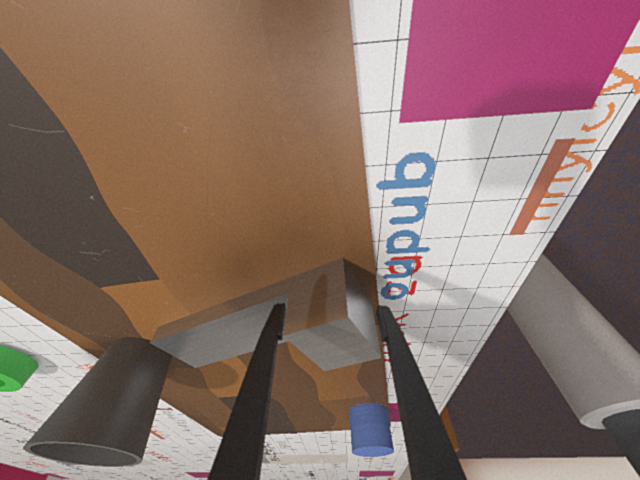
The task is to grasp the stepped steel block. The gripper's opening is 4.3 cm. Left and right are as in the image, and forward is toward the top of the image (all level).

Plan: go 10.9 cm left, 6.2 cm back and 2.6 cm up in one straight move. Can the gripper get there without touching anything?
Yes
